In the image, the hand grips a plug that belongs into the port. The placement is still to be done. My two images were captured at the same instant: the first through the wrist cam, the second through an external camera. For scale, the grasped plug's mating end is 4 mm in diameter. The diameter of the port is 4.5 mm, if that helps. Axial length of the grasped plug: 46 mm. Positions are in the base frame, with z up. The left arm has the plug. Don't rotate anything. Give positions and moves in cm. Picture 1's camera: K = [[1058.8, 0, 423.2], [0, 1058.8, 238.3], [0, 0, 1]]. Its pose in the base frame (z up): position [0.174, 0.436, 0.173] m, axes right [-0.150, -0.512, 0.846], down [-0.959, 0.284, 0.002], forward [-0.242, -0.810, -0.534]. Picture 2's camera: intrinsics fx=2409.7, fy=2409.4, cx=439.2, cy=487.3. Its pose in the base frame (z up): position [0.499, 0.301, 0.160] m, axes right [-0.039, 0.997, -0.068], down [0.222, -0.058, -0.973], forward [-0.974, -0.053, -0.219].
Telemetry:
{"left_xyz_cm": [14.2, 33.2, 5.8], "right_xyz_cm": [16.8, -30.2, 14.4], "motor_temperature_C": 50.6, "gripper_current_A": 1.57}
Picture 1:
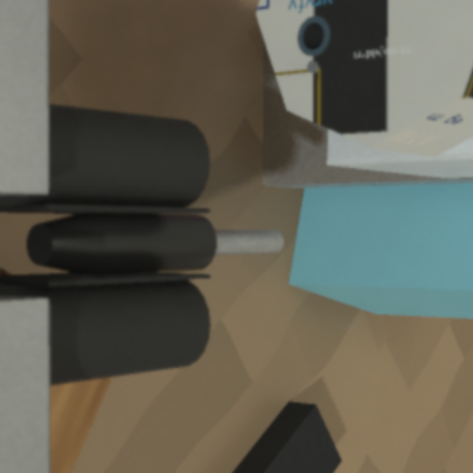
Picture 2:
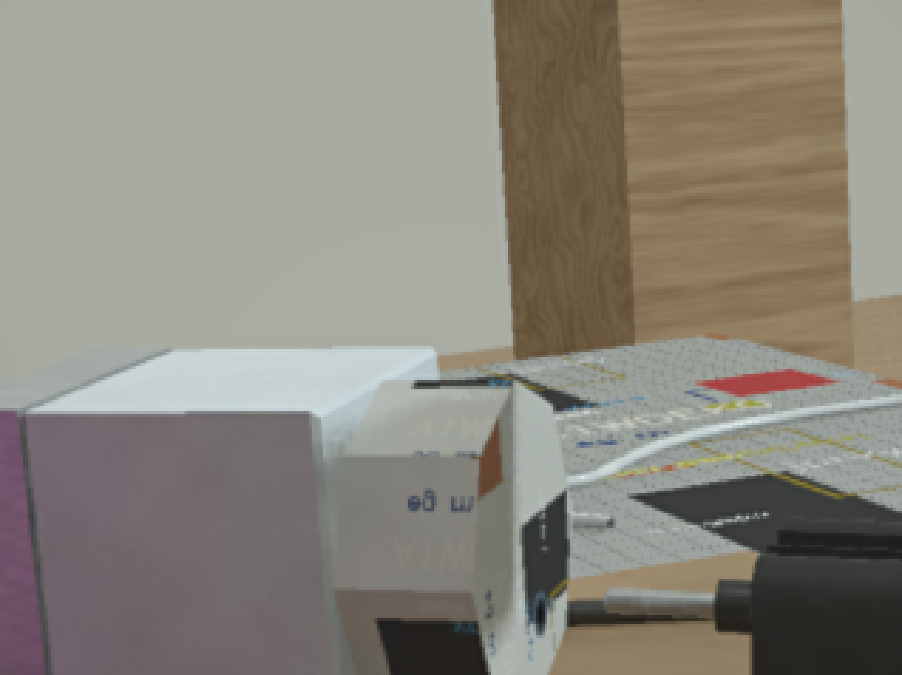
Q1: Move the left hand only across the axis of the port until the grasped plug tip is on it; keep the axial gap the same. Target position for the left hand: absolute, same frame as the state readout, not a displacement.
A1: [17.4, 32.2, 6.5]
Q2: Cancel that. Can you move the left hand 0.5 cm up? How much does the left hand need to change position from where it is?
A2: [0.0, 0.0, 0.5]
